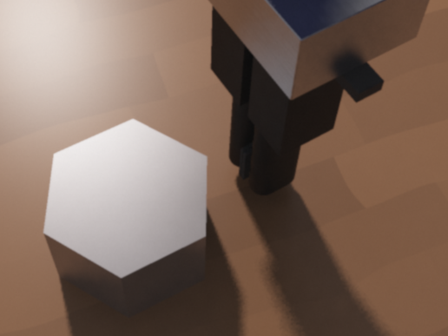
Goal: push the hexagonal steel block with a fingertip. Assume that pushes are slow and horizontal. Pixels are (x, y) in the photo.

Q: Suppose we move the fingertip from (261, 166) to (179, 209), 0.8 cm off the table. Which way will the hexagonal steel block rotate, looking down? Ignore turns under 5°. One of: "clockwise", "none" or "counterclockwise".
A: none
